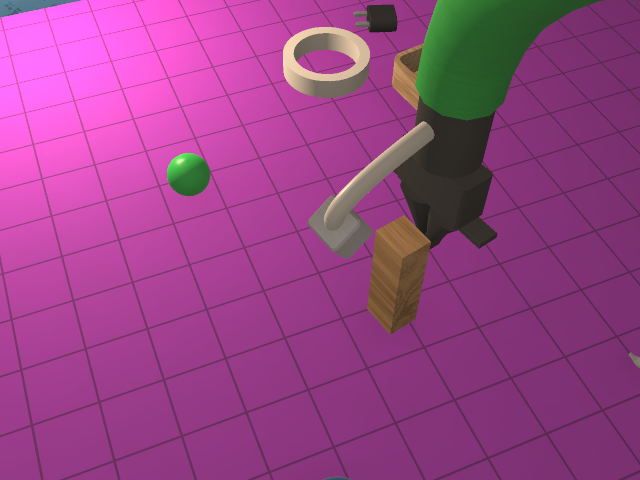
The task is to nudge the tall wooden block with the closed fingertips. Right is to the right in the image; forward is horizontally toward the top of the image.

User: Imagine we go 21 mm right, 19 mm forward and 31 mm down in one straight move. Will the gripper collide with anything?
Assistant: No.
